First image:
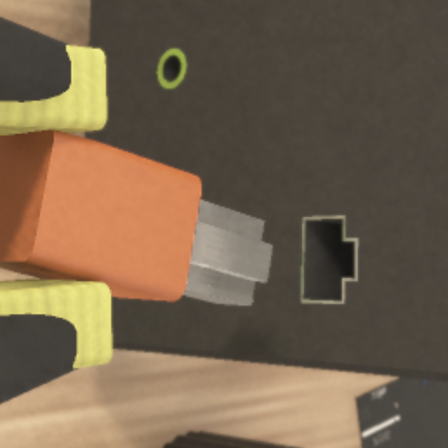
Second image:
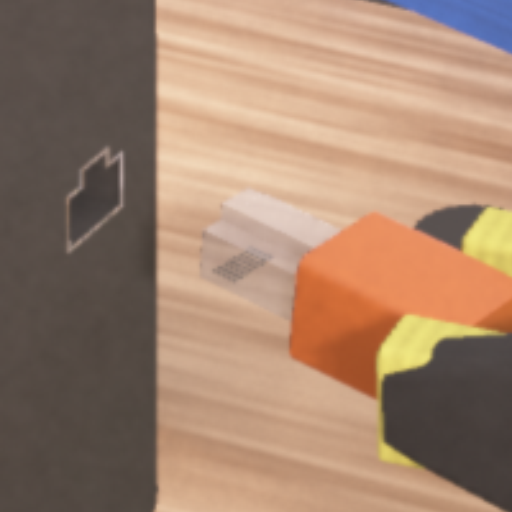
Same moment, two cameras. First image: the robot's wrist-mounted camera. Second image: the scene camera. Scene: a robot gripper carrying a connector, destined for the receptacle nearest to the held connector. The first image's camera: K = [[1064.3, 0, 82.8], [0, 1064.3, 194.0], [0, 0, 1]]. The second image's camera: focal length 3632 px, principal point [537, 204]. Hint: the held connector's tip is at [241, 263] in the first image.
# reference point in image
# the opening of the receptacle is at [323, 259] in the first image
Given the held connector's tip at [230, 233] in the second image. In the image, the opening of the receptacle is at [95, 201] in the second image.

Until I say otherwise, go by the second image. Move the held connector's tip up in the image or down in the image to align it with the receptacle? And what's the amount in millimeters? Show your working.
Tip at [230, 233], receptacle at [95, 201]
Gap along the axis ≈ 17.8 mm
Pushed straight in, it lands at [100, 195]
Its miss has a component of 7.7 px up in the image
Scale that way ≈ 8.31 px/mm
Offset = 7.7 / 8.31 = 0.9 mm
Answer: Down, 0.9 mm
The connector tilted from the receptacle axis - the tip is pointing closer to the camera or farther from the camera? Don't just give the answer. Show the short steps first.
If it were straight, the connector would be seen about 66° from end-on
It's seen about 61° from end-on
Its back end leans 66 - 61 = 5° closer to the camera, so its tip points farther from the camera
Answer: Farther
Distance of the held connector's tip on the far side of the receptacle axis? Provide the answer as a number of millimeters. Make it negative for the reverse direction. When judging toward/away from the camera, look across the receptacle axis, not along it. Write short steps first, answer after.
The second image: tip at [230, 233], receptacle at [95, 201]
The first image: tip at [241, 263], receptacle at [323, 259]
Let g be the gap along the axis, d the offset away from the second image's camera, and s the offset downward in the second image
s ≈ -0.9 mm
In the second image it looks 16.4 mm out along the axis: 0.89 g + 0.45 d = 16.4
In the first image it looks 1.3 mm across the axis (down is positive): 0.86 d - 0.52 s = 1.3
Solving: g = 17.9 mm, d = 1.0 mm
Answer: +1.0
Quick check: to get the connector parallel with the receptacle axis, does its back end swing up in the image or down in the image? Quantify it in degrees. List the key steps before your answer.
Tip at [230, 233]
20 mm back along its center line: [365, 299]
If it were straight, that would be at [380, 278]
The difference has a component of 24.7 px down in the image
At about 8.57 px/mm, that's 24.7 / 8.57 = 2.9 mm
Its back end leans asin(2.9 / 20) = 8° that way, so its tip points up in the image
Answer: Up, 8°
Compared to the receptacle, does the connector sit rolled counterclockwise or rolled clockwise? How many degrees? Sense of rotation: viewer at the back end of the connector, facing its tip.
Clockwise, 1°
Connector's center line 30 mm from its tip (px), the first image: [64, 211]
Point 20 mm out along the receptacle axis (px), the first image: [230, 252]
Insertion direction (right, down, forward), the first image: [0.77, 0.09, 0.63]
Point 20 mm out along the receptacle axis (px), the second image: [240, 245]
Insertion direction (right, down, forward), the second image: [-0.90, -0.26, 0.34]
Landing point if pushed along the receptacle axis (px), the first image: [324, 268]
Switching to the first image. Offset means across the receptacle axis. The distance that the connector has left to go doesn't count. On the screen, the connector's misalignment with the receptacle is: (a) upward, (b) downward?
(b) downward
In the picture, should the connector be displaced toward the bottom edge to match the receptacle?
No
